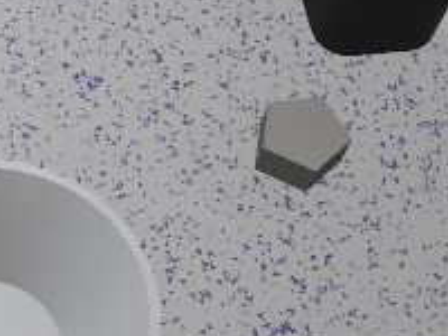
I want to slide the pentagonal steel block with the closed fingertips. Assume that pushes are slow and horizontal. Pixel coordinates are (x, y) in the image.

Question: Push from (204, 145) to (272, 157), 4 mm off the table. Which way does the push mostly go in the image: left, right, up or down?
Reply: right

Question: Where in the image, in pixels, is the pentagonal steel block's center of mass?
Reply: (299, 141)

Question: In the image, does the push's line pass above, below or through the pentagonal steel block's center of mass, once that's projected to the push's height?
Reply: Below it

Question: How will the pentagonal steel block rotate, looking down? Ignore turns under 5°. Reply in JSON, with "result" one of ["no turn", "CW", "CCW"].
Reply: {"result": "CCW"}
